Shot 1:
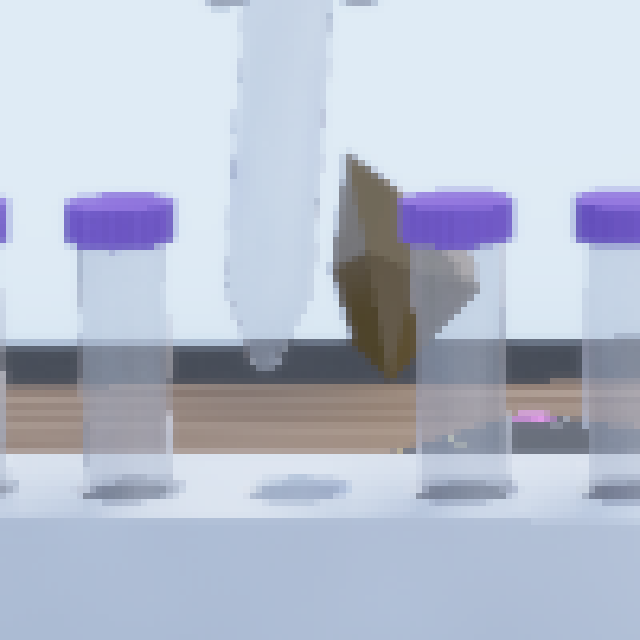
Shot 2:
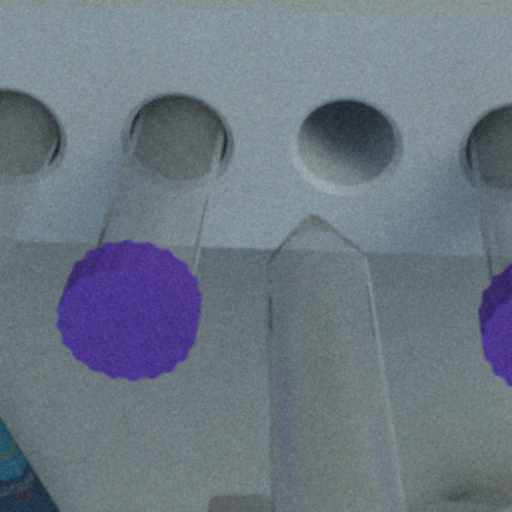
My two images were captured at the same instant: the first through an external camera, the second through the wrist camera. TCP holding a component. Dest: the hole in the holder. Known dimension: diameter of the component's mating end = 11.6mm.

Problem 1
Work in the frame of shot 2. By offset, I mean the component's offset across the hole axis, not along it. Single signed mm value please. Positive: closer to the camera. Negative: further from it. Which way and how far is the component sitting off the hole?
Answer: -1.3

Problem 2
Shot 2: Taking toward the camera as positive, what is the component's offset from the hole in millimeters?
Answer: -1.3 mm

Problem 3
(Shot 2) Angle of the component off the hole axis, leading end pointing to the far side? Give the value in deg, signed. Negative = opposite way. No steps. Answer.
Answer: 1
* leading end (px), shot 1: [263, 368]
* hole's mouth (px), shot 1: [295, 488]
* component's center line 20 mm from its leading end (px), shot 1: [273, 215]
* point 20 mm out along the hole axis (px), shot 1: [291, 337]
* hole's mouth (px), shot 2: [346, 147]
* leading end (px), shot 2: [312, 223]
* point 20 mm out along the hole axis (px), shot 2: [342, 234]
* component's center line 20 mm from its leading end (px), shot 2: [322, 329]
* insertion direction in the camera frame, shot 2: [0.04, -0.49, 0.87]
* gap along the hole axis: 16.2 mm
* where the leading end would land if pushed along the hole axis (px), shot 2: [318, 154]
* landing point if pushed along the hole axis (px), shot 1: [266, 490]
